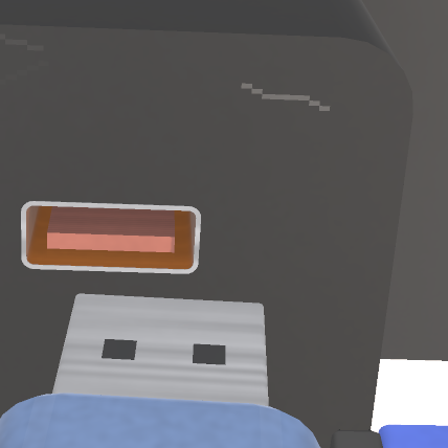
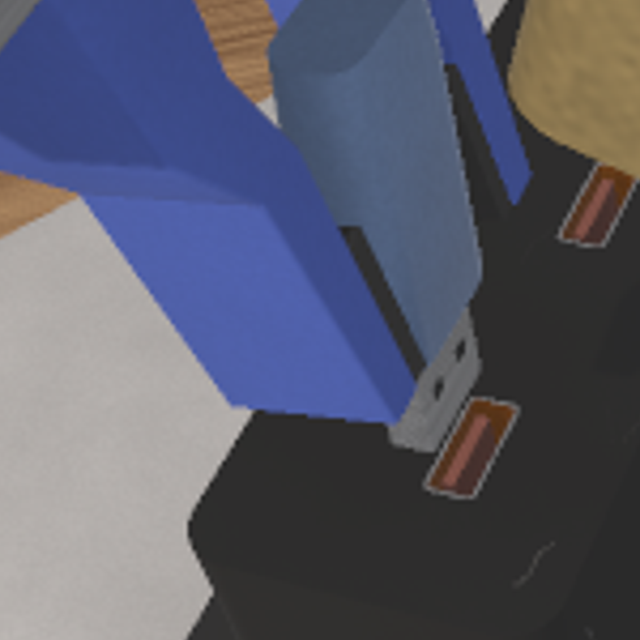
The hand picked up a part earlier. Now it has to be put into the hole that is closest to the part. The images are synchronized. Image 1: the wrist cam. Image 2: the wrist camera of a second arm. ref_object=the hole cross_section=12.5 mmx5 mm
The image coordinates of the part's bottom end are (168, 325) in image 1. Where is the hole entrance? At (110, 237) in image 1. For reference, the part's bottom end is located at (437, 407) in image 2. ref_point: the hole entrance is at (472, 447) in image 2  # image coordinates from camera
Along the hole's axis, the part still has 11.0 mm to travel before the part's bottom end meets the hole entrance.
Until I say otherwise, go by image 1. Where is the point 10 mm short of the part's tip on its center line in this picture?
(158, 433)
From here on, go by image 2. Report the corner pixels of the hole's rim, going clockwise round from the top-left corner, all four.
(473, 398), (517, 408), (470, 498), (425, 487)
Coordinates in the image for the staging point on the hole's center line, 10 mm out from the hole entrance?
(455, 382)
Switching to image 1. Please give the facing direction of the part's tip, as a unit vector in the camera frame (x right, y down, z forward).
[0.05, -0.35, 0.94]
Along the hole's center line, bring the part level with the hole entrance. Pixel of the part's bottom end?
(167, 238)
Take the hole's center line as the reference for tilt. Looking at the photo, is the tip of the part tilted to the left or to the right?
To the right.
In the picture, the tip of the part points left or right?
right
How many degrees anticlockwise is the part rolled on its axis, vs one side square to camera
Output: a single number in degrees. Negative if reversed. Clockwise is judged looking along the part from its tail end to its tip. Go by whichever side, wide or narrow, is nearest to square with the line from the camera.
2.9
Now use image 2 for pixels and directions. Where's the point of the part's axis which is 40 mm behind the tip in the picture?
(353, 53)
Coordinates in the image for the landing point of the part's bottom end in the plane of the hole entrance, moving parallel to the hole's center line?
(457, 478)
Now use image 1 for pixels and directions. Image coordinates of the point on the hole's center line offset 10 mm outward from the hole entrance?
(103, 316)
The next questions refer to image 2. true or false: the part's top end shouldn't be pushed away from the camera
true
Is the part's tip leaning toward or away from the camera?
It's leaning toward the camera.
